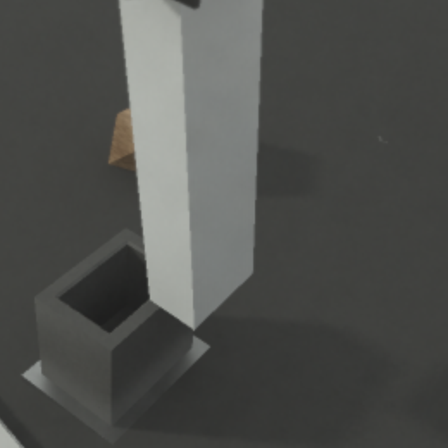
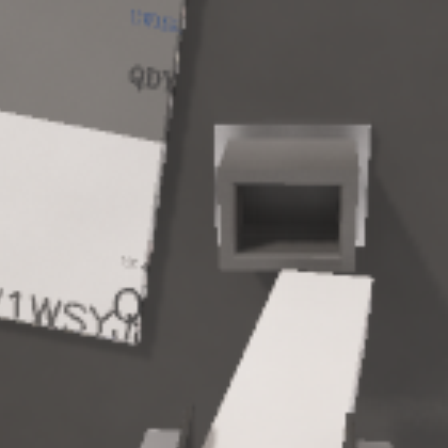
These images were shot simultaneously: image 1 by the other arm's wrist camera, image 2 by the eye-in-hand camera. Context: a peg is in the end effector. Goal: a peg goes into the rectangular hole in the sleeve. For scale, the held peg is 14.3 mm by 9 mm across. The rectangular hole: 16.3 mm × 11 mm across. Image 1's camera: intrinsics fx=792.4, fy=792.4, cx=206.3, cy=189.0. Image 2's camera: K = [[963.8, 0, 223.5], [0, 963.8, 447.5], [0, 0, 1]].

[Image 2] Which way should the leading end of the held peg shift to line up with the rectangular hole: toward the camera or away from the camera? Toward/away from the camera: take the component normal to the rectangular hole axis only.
Toward

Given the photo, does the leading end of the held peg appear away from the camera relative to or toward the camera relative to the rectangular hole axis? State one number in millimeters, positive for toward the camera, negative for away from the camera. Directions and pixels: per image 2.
-11.8
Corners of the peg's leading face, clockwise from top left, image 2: [287, 273], [366, 280], [362, 324], [284, 317]

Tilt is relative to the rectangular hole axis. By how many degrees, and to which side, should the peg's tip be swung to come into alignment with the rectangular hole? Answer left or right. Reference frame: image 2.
6 degrees, left

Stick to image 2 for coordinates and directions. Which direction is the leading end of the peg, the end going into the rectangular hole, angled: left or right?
right
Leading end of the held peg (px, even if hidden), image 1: [202, 289]
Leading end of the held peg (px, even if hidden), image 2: [324, 299]
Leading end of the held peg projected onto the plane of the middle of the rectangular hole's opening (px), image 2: [324, 294]
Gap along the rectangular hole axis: 2.2 mm
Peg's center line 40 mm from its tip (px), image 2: [292, 409]
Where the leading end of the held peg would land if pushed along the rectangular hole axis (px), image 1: [201, 299]
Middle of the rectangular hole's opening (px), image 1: [119, 284]
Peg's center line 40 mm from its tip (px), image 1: [195, 80]
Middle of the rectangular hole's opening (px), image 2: [287, 221]
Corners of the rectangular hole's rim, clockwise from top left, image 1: [57, 295], [127, 242], [177, 273], [109, 331]

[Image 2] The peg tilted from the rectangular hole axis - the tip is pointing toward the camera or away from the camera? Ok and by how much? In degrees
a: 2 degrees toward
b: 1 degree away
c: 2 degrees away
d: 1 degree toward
c

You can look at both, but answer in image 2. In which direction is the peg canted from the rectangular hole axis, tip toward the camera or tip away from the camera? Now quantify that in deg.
Away, 2 degrees
